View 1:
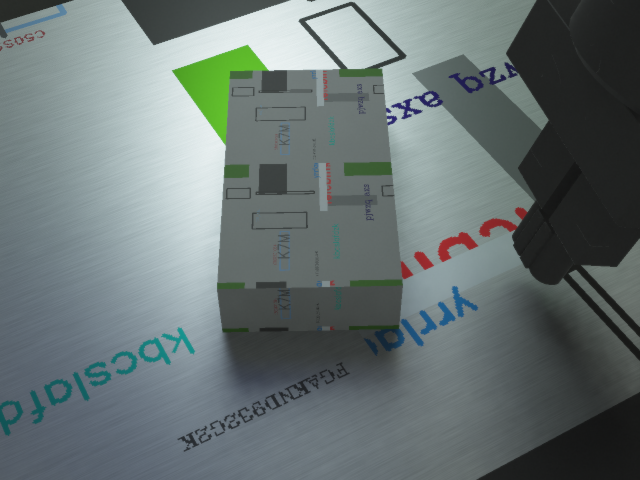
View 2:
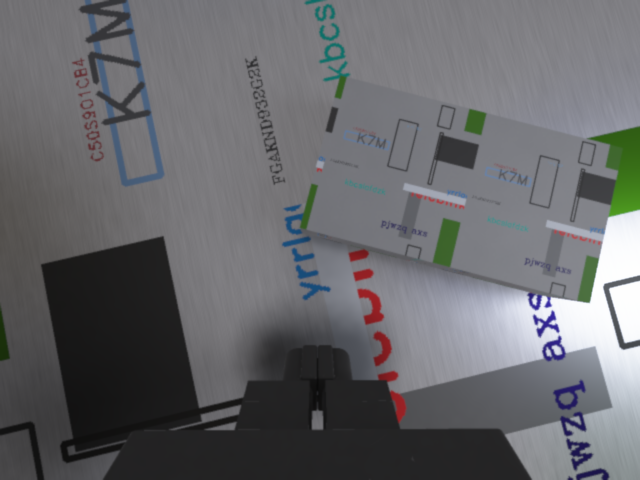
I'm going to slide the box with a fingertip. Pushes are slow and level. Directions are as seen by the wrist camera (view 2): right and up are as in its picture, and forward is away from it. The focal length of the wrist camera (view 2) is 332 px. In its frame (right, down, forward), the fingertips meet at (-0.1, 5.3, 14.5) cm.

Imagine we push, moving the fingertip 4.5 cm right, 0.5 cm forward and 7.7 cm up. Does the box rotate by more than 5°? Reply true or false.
true

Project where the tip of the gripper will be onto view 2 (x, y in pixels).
(416, 186)

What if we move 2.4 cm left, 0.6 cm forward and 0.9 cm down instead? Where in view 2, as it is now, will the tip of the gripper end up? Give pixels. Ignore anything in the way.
(265, 376)

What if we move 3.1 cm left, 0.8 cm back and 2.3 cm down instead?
(241, 424)
